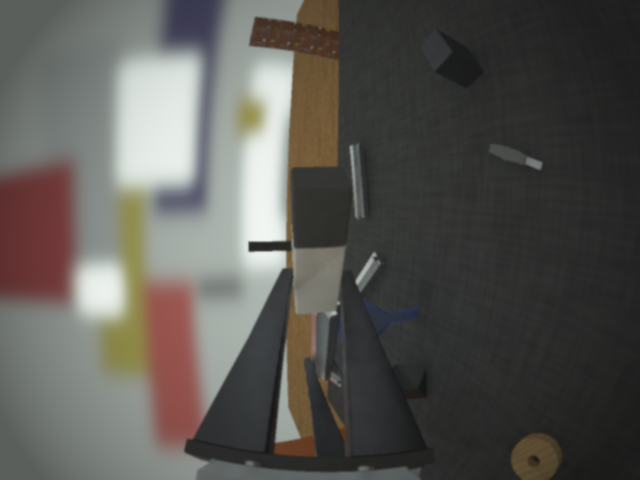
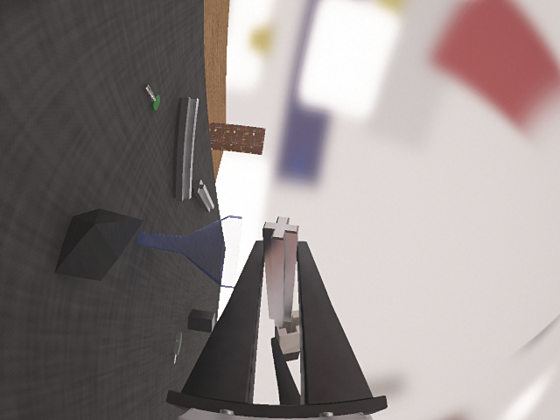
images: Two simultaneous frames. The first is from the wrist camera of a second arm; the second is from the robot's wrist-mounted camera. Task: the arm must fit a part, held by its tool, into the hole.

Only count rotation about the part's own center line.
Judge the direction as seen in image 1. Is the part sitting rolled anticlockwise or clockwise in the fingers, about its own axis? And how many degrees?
9° anticlockwise
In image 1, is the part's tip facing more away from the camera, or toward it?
Toward
